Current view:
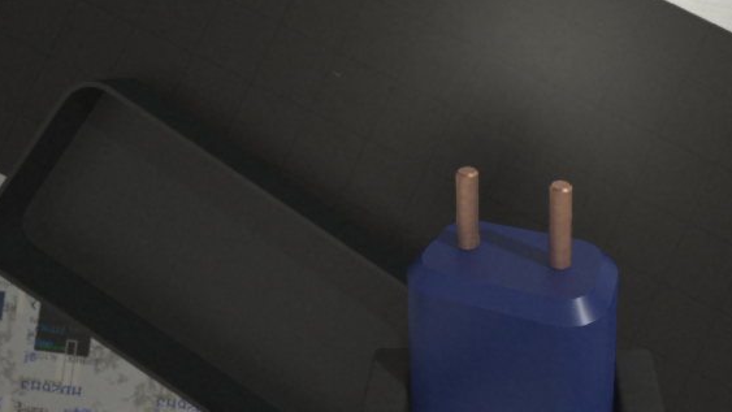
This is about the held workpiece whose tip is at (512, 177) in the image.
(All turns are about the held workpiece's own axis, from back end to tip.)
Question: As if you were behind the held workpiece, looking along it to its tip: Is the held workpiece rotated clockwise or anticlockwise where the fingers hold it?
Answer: anticlockwise
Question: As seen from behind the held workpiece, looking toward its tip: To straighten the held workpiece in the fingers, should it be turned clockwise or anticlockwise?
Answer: clockwise
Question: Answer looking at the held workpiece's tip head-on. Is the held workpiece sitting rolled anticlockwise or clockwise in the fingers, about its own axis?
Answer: clockwise
